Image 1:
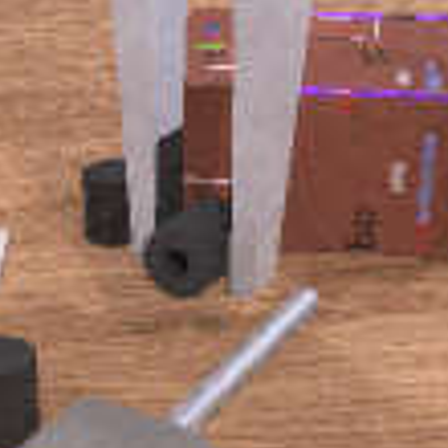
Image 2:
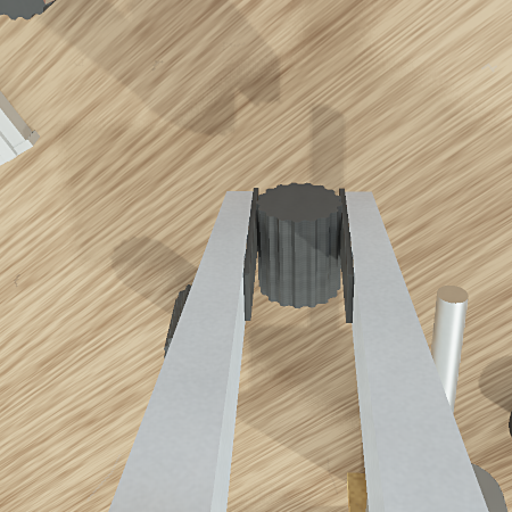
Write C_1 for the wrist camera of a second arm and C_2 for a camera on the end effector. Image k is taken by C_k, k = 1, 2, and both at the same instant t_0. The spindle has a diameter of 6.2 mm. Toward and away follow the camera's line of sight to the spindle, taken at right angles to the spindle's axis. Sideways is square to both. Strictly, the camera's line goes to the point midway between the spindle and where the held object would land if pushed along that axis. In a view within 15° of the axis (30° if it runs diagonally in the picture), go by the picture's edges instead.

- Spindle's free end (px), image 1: (306, 302)
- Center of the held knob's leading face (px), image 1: (175, 263)
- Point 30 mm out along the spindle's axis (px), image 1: (366, 243)
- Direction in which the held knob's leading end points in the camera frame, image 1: [-0.53, 0.36, -0.77]
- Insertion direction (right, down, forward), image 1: [-0.54, 0.39, -0.75]
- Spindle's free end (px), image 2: (452, 294)
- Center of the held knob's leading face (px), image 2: (299, 284)
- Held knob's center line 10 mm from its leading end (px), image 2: (299, 242)
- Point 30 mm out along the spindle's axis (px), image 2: (468, 162)
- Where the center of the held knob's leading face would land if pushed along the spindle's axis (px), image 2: (299, 290)
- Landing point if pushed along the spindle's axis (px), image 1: (171, 266)
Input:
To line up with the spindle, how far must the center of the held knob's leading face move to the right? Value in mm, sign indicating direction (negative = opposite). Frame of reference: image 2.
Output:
30.8
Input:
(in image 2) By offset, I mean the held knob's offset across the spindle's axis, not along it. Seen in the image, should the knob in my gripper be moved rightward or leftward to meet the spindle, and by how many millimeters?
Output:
Rightward, 30.8 mm
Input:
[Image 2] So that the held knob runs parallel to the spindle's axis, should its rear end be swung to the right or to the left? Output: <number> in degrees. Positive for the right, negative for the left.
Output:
0.8
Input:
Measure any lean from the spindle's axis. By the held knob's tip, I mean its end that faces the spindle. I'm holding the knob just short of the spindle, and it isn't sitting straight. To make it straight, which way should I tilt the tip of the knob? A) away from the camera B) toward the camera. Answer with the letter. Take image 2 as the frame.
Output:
A
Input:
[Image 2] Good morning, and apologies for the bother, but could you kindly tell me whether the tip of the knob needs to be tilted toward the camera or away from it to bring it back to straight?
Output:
Away
